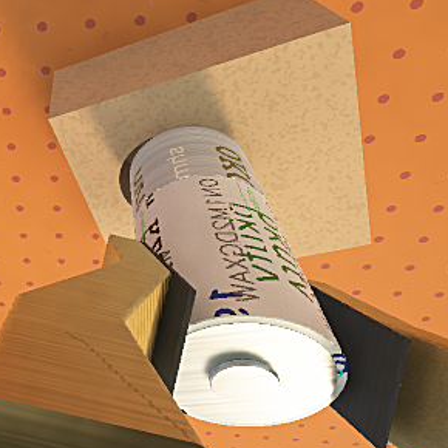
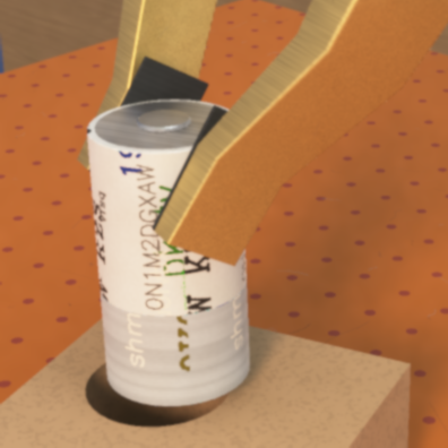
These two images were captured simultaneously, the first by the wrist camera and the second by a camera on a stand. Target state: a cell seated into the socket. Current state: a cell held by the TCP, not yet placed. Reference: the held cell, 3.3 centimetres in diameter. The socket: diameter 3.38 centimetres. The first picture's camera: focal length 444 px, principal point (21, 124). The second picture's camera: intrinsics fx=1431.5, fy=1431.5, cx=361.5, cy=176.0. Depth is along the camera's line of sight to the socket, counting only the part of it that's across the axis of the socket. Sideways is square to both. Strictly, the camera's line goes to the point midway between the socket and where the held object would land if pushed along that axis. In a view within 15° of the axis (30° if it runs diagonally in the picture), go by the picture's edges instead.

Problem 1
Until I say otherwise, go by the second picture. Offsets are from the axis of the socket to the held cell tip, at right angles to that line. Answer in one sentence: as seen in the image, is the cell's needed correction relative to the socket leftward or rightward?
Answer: Its needed correction is leftward.
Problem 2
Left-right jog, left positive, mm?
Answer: 4.8 mm
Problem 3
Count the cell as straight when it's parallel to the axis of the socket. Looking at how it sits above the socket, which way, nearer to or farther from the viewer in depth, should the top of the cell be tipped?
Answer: Toward the viewer
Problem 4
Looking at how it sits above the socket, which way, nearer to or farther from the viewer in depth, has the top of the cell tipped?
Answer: Away from the viewer
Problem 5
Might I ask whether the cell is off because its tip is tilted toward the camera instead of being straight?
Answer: Yes
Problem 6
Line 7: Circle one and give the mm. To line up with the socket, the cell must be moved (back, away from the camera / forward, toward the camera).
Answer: Forward, toward the camera, 0.8 mm
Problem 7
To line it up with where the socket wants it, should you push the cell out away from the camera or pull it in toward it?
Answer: Pull in
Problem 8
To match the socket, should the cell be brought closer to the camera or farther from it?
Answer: Closer
